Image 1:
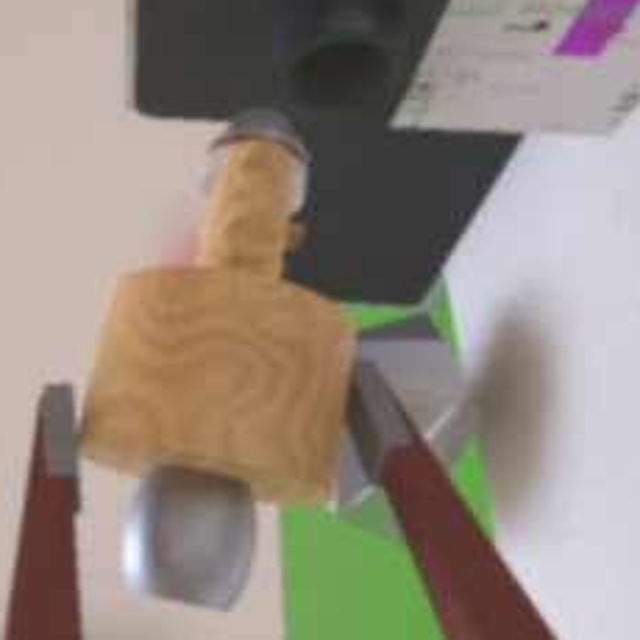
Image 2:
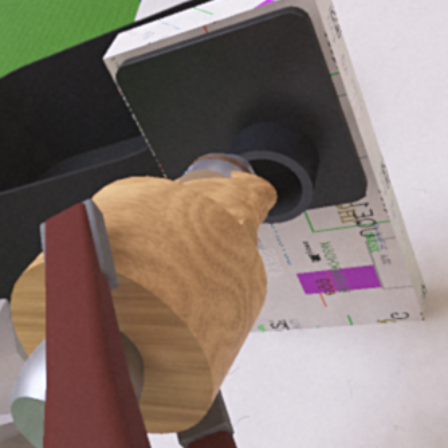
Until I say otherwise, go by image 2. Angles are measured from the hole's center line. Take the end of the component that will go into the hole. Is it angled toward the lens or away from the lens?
Away from the lens
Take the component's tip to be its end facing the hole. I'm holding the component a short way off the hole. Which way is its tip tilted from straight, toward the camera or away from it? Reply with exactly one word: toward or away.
away
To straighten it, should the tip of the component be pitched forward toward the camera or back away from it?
The tip should be pitched forward toward the camera.
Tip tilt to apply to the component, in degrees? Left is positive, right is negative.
+10.0°
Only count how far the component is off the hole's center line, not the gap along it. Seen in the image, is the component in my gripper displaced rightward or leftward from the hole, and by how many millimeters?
Leftward, 10.0 mm
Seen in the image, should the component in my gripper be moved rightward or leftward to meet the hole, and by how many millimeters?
Rightward, 10.0 mm
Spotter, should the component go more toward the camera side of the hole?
No
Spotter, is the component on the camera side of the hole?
Yes
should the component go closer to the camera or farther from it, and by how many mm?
farther from the camera, 13.9 mm
